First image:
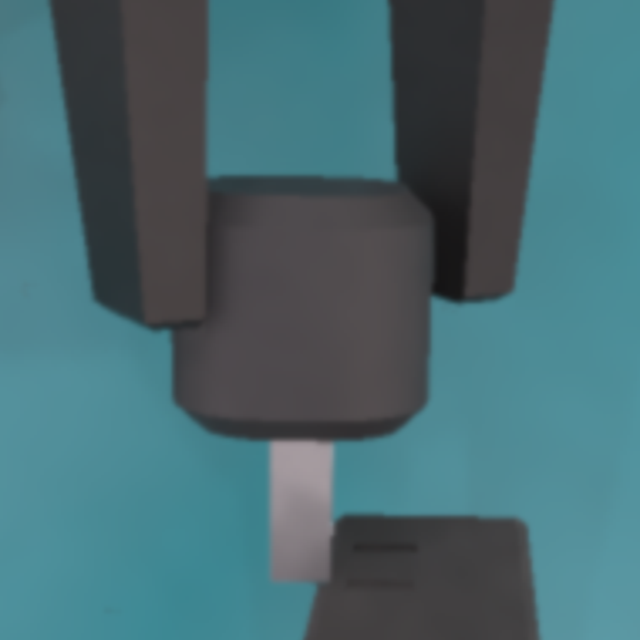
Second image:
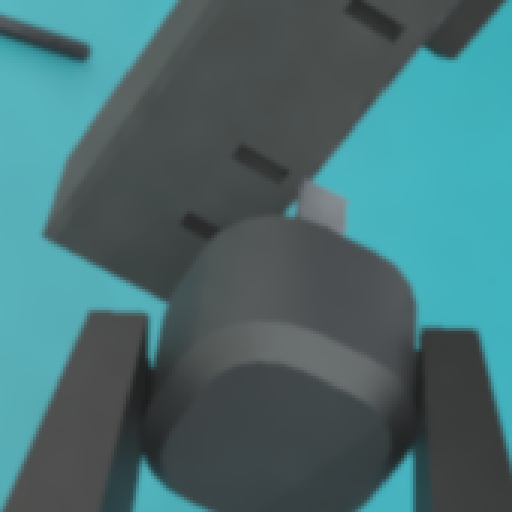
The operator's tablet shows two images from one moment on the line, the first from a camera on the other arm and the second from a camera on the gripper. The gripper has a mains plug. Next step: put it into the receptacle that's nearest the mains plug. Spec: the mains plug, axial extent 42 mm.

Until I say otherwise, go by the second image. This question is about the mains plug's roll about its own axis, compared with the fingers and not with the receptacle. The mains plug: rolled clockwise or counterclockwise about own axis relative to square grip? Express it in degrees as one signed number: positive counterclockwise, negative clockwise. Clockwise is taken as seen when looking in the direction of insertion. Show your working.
Across its leading end, its midline runs from (277, 215) to (319, 236)
Square in the fingers, that would run from (274, 224) to (322, 227)
So it's rolled about 28° clockwise
Answer: -28
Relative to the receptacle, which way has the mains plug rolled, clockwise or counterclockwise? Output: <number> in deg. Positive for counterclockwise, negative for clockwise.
4
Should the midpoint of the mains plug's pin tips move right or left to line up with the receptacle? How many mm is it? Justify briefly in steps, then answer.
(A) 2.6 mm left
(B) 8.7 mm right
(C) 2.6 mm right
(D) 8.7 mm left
Leading end at (298, 225), receptacle at (233, 198)
Gap along the axis ≈ 0.5 mm
Pushed straight in, it lands at (298, 223)
Its miss has a component of 67.6 px right
Scale that way ≈ 7.76 px/mm
Offset = 67.6 / 7.76 = 8.7 mm
Answer: D
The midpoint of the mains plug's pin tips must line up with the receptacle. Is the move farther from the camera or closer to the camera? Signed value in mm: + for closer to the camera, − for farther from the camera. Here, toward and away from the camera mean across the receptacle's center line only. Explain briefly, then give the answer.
The second image: leading end at (298, 225), receptacle at (233, 198)
The first image: leading end at (302, 564), receptacle at (383, 565)
Let g be the gap along the axis, d the offset away from the second image's camera, and s the offset to the right in the second image
s ≈ 8.7 mm
In the second image it looks 2.4 mm out along the axis: 0.56 g + 0.83 d - 0.03 s = 2.4
In the first image it looks 0.1 mm out along the axis: 0.95 g + 0.29 d - 0.14 s = 0.1
Solving: g = 0.5 mm, d = 2.9 mm
Answer: 2.9
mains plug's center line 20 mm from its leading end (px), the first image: (302, 389)
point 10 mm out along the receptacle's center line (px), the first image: (383, 480)
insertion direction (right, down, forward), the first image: [-0.02, 0.96, 0.29]
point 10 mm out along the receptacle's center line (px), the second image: (227, 243)
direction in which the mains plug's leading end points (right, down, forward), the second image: [0.04, -0.55, 0.84]
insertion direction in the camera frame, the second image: [0.02, -0.54, 0.84]
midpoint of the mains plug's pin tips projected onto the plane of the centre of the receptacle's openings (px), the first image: (302, 568)
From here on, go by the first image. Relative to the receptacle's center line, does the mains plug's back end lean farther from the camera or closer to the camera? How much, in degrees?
1° farther
